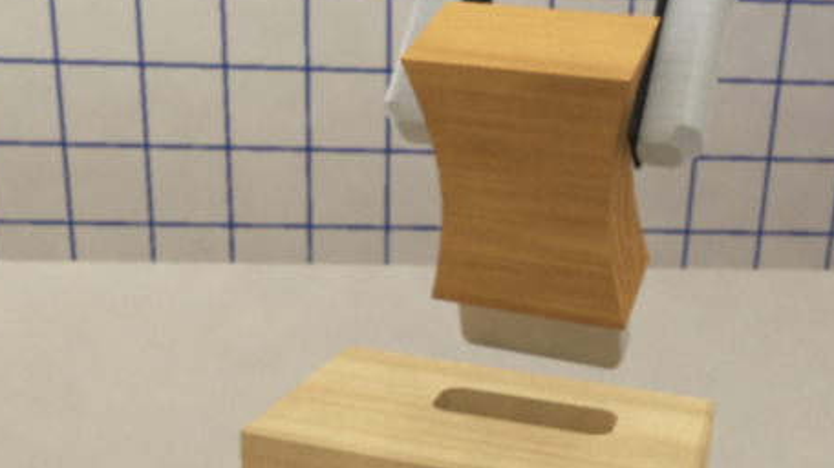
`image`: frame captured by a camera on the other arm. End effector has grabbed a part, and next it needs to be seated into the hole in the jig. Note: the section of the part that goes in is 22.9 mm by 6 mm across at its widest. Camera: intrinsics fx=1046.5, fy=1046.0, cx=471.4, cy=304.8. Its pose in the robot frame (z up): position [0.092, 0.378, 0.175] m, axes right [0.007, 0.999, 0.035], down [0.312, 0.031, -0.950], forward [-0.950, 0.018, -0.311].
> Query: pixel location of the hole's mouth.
(524, 410)

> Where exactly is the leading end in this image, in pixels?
(544, 342)

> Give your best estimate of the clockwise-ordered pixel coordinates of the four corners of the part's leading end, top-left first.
(476, 316), (626, 342), (616, 370), (463, 342)

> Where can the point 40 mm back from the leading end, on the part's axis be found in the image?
(533, 82)

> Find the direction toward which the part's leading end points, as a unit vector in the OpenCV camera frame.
[0.08, 0.76, 0.64]

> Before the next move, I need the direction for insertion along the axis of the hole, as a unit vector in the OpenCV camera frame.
[-0.04, 0.95, 0.31]

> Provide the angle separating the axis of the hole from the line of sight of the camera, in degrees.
66.3°

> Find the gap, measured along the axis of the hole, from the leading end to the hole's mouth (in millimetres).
10.5 mm

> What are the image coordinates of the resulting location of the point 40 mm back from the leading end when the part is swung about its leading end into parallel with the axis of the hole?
(562, 45)

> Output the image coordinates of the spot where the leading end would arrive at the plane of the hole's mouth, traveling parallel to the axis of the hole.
(540, 412)

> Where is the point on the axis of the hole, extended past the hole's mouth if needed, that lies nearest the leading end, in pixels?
(528, 340)

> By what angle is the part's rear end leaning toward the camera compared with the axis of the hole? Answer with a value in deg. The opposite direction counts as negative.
22.4

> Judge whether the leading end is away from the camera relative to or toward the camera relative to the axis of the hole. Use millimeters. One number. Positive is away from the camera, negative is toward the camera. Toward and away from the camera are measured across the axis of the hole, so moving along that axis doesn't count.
-0.5

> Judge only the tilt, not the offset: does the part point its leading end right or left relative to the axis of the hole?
right

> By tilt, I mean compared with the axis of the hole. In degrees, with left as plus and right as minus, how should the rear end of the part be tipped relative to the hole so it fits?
-4.5°

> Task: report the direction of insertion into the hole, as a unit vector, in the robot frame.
[0.00, 0.00, -1.00]

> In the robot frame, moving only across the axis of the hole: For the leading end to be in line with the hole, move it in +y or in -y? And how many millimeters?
-y, 2.2 mm
